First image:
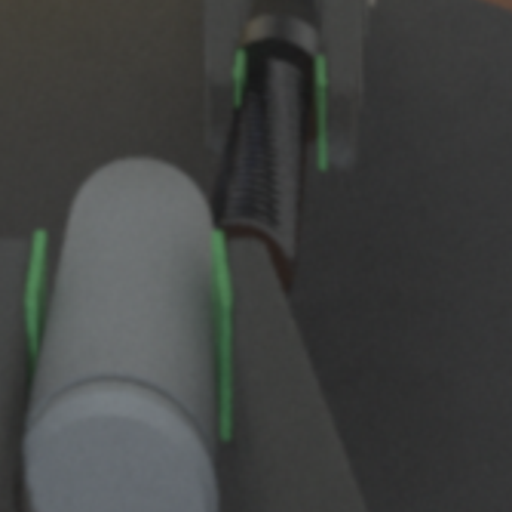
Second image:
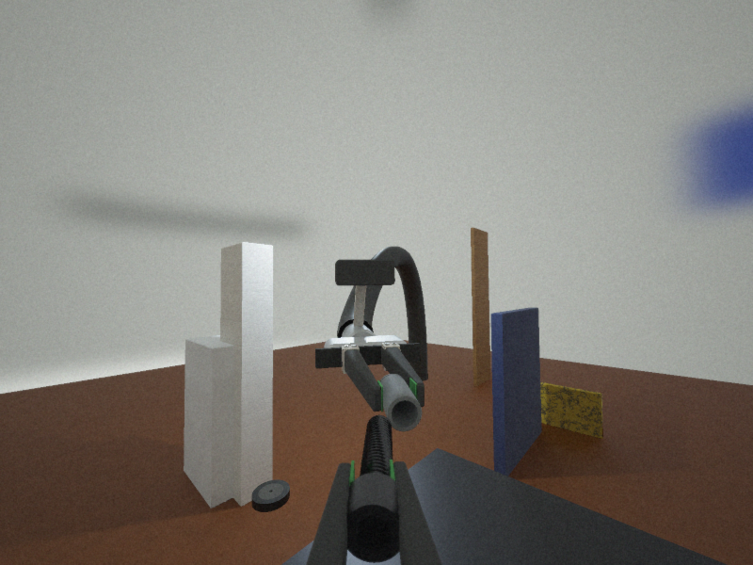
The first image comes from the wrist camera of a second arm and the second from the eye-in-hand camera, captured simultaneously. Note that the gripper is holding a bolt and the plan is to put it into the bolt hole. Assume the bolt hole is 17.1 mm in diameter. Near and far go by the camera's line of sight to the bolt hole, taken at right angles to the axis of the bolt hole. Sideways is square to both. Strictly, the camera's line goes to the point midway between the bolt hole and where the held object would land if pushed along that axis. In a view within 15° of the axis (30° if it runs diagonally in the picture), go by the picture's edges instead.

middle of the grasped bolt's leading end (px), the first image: (244, 269)
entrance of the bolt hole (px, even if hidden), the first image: (141, 228)
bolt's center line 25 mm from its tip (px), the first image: (260, 183)
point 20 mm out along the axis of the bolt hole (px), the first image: (148, 159)
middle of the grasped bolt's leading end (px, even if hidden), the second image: (379, 426)
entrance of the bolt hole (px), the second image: (404, 413)
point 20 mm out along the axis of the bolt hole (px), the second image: (412, 429)
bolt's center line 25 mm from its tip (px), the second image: (377, 450)
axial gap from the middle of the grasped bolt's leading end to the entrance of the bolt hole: 1.2 mm
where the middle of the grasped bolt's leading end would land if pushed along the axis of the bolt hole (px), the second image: (379, 425)
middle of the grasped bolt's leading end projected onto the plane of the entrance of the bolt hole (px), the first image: (245, 274)
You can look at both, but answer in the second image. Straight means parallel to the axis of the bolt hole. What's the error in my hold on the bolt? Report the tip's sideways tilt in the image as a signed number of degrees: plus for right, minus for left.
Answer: 9°
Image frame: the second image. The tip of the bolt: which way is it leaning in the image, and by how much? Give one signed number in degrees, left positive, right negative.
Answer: -9°
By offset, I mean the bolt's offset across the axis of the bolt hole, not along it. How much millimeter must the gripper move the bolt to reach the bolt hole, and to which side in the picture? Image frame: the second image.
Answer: 17.7 mm to the right
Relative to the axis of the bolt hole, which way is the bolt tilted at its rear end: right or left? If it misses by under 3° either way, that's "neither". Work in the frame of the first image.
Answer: right
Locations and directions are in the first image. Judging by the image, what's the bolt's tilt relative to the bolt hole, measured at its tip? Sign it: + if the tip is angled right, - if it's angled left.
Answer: -9°
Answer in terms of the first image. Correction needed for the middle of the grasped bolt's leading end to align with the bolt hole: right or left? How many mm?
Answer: left, 16.6 mm
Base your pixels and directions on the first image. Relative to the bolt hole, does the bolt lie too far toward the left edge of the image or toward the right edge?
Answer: It lies too far toward the right edge.
